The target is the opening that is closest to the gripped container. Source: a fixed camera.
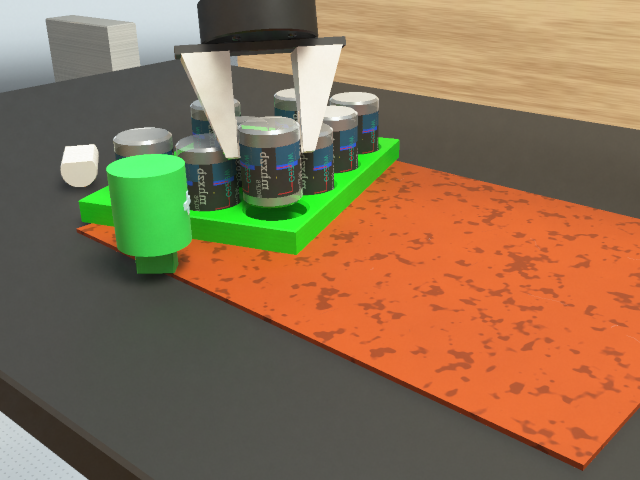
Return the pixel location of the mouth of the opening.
(276, 208)

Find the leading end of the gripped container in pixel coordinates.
(273, 198)

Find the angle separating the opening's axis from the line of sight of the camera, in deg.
69 degrees

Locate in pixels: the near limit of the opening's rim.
(276, 219)

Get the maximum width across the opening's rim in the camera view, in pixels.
62 px

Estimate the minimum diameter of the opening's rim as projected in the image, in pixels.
22 px

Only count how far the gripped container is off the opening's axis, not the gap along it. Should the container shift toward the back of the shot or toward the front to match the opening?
Toward the front

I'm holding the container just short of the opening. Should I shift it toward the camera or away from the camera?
I should shift it toward the camera.

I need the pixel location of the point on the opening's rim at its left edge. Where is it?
(245, 209)

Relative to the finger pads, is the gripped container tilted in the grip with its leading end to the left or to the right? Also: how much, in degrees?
Right, 1 degree

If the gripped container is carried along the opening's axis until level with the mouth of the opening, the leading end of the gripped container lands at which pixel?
(273, 204)

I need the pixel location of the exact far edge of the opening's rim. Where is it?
(275, 197)

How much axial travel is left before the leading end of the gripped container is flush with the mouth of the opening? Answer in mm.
4.5 mm
